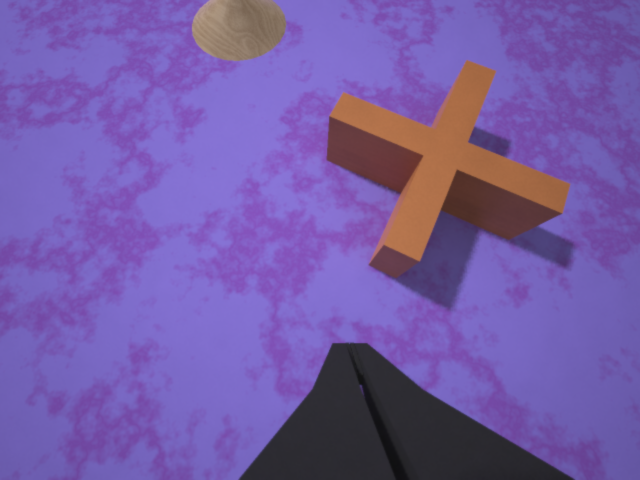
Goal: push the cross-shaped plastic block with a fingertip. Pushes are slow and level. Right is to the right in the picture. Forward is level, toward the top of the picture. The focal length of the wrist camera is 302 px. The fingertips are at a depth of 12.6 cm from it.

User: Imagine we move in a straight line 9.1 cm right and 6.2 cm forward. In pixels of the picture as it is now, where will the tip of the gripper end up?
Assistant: [534, 210]

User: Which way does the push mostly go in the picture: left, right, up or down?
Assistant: right

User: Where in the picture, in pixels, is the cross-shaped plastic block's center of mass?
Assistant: [430, 170]

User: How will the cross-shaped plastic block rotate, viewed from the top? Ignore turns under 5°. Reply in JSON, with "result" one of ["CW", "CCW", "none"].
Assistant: {"result": "CCW"}
